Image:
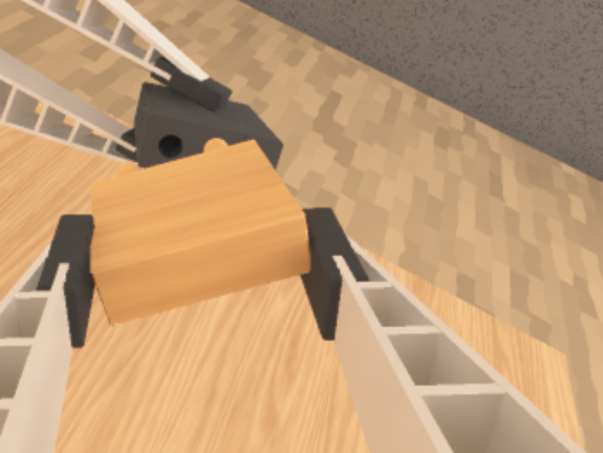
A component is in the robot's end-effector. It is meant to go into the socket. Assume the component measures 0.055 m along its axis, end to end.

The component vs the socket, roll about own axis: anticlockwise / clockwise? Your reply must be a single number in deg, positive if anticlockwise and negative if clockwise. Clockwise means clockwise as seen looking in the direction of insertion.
27
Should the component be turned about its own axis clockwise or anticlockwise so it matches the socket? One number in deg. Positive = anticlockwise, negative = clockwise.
-27
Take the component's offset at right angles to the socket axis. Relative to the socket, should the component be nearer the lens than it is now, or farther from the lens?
Farther
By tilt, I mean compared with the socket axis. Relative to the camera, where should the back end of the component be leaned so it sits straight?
Toward the camera
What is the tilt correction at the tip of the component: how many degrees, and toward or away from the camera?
5° away from the camera
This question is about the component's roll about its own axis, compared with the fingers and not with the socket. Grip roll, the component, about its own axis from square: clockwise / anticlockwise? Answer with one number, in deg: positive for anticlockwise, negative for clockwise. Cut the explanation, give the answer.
12
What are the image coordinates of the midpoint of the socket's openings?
(211, 154)
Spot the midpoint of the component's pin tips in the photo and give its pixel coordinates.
(172, 160)
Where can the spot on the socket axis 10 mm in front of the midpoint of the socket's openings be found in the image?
(216, 165)
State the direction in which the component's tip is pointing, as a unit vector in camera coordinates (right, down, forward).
[-0.13, -0.44, 0.89]
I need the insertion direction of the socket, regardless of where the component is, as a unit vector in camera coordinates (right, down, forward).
[-0.10, -0.37, 0.92]
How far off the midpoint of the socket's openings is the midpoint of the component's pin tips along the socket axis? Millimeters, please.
10.6 mm
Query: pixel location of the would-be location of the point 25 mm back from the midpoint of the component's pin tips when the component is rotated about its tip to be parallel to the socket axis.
(181, 193)
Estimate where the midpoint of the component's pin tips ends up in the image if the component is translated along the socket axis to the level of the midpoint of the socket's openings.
(169, 149)
